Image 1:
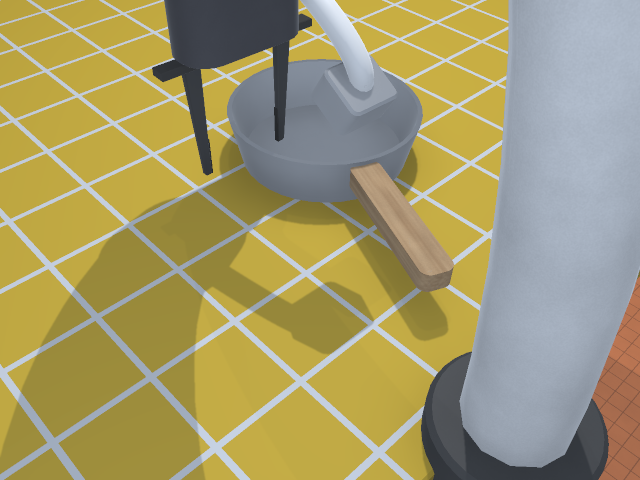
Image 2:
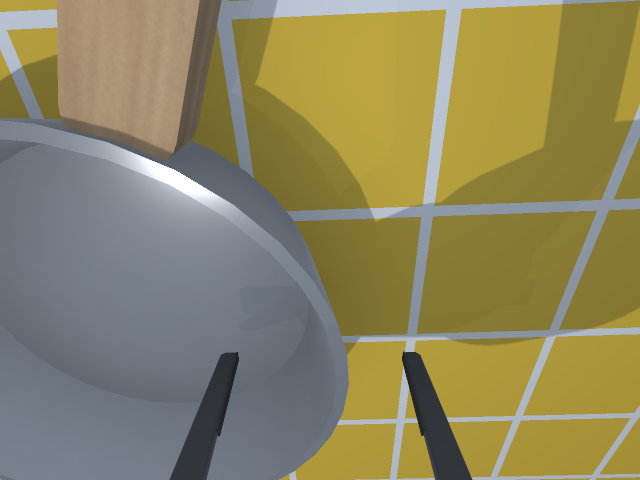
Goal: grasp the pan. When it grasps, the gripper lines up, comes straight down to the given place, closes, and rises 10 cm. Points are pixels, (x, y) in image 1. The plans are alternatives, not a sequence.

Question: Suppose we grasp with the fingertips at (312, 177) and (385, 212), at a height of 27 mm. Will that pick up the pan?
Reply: No

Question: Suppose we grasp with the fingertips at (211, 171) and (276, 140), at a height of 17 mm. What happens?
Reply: It swings in the fingers, since they grip too far from its center of mass.
